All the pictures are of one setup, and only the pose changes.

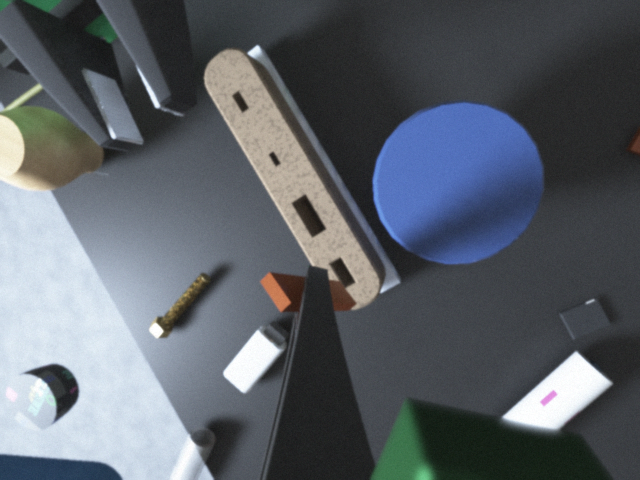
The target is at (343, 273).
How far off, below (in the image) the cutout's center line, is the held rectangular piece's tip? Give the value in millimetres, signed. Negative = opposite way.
4.8
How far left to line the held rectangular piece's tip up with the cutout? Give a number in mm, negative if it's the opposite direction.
5.0
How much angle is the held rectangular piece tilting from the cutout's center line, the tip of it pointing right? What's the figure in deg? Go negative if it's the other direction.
15
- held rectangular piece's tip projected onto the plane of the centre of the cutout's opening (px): (352, 282)
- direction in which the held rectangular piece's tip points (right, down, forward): [0.46, 0.14, 0.88]

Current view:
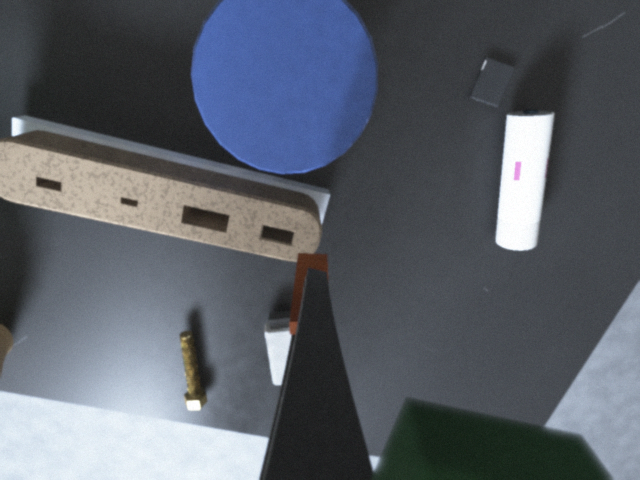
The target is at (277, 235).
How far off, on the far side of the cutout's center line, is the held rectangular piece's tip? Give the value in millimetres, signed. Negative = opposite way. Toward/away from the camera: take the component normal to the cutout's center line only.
7.1
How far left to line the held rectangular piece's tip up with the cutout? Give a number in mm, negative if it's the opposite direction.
16.2
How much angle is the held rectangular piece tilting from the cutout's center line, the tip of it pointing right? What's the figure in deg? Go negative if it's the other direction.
3
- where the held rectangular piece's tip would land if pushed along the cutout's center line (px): (311, 248)
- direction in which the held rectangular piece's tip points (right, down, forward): [0.00, -0.37, 0.93]

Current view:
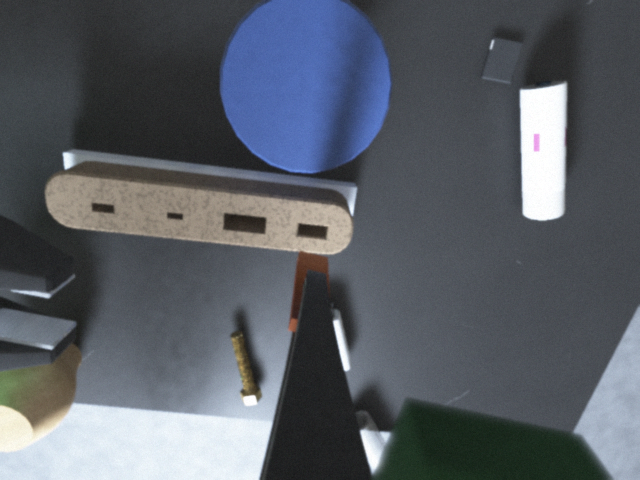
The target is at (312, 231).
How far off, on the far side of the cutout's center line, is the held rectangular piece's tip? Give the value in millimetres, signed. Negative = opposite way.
4.6
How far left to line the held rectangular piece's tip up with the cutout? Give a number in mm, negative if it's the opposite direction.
-1.0
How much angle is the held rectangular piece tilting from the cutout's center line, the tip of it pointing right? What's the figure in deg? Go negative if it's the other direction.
2
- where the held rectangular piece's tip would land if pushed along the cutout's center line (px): (311, 239)
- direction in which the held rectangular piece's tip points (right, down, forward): [0.00, -0.37, 0.93]

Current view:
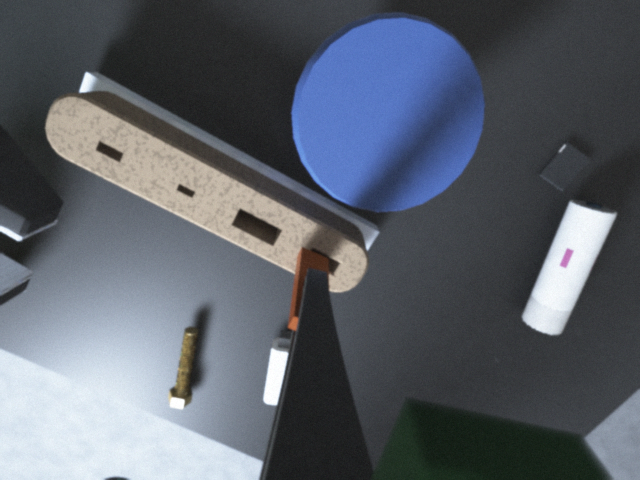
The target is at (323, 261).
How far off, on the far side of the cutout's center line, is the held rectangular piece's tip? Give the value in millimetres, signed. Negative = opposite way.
-2.4
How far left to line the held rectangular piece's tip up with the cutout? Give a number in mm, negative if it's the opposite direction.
-4.7
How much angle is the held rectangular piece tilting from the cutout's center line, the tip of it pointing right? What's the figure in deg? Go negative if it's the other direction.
1
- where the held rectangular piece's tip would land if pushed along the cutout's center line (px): (312, 256)
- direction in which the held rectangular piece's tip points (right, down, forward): [0.01, -0.39, 0.92]

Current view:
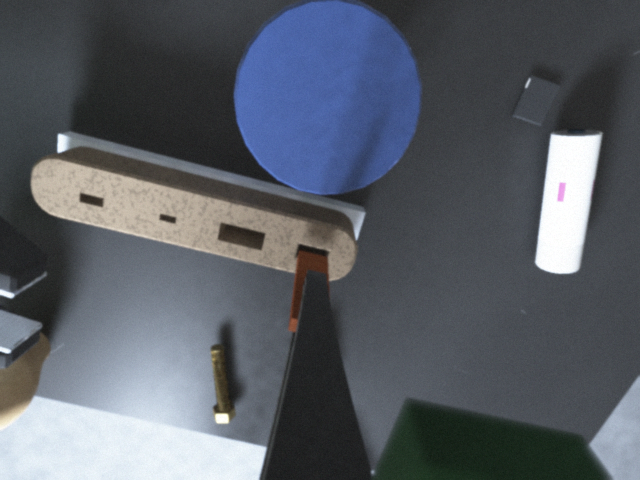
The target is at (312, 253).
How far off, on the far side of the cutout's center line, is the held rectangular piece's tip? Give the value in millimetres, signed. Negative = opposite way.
0.0
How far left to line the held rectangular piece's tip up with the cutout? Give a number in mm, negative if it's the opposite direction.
0.0
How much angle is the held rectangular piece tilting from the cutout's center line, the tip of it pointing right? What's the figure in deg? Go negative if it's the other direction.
0
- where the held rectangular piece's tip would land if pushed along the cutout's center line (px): (312, 253)
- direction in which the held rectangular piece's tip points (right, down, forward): [0.00, -0.37, 0.93]

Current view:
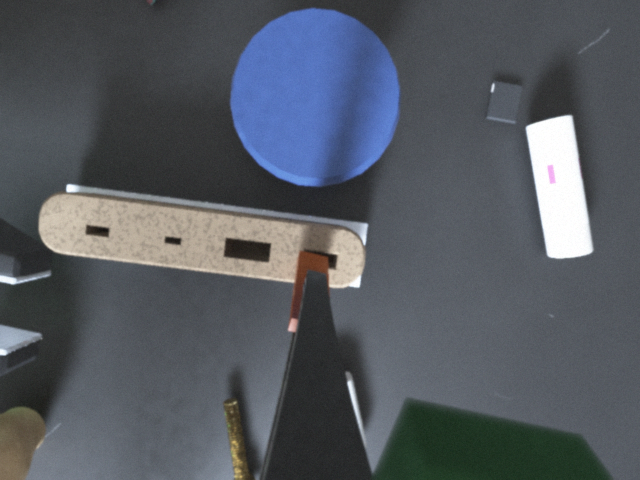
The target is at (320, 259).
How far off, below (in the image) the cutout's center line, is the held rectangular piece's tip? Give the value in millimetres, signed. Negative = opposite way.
-0.6
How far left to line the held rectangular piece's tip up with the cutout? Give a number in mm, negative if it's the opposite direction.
-3.9
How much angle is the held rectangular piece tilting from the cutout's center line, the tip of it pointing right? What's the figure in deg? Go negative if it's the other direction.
2
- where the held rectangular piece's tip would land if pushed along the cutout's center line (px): (312, 258)
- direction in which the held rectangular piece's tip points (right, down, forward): [0.00, -0.37, 0.93]
